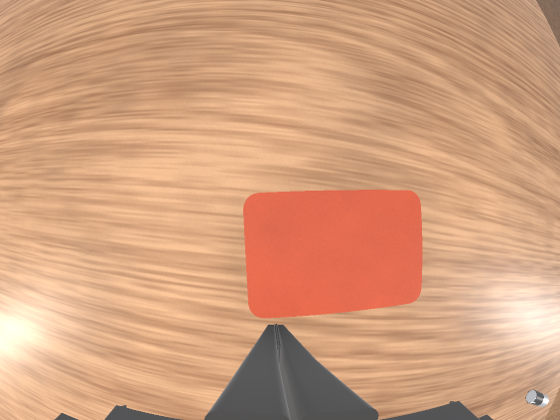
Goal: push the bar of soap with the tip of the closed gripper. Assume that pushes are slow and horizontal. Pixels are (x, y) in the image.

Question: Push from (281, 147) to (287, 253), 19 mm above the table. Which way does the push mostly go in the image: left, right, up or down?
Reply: down

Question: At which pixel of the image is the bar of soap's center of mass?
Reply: (335, 250)

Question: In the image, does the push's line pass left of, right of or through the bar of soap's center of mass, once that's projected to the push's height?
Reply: Left of it

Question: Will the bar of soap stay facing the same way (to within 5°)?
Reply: No.
